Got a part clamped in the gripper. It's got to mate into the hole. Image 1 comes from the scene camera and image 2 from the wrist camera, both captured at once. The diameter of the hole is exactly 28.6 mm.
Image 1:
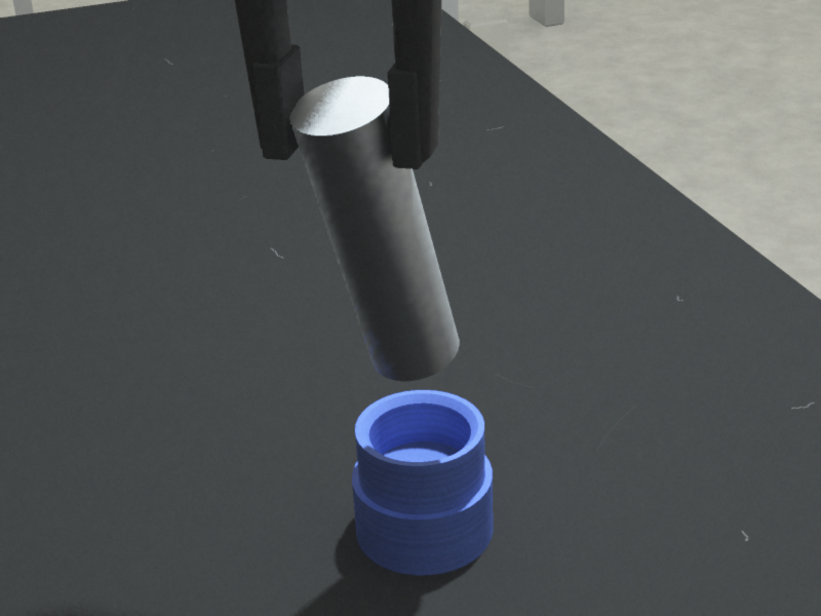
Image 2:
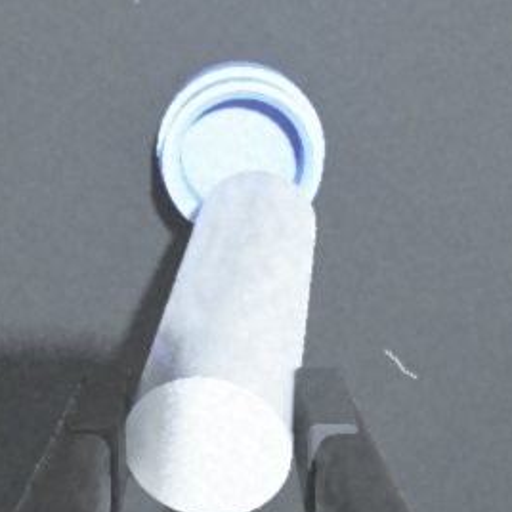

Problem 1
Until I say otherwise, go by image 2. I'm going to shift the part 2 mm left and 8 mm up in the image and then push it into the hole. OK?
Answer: Not yet. Tilt the part's back end 7° right and 12° up in the image, pivoting on its leading end. Then make that move, and slide it straight in.
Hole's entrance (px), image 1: (419, 426)
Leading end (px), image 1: (415, 349)
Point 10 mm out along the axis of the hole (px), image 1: (418, 396)
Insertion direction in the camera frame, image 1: [0.04, 0.86, 0.50]
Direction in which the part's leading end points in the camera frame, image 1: [0.22, 0.74, 0.63]
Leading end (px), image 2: (256, 224)
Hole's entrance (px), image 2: (242, 162)
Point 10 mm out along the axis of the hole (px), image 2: (243, 169)
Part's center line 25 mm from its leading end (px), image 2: (243, 281)
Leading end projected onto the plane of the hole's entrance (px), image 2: (251, 196)
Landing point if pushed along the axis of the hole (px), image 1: (419, 443)
